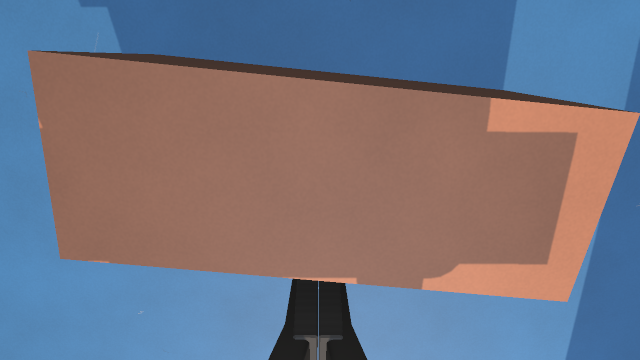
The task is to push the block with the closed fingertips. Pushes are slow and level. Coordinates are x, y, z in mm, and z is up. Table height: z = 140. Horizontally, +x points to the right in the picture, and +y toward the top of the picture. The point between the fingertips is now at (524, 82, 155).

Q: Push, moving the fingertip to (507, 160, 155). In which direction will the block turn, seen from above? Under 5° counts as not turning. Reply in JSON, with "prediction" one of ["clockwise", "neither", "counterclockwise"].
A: {"prediction": "clockwise"}

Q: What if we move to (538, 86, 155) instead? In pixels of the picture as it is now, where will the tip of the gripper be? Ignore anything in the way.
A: (355, 260)

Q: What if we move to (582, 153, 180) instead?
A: (555, 75)

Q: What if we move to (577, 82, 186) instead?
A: (498, 330)

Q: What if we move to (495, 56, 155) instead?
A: (244, 328)

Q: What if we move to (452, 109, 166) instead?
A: (92, 217)
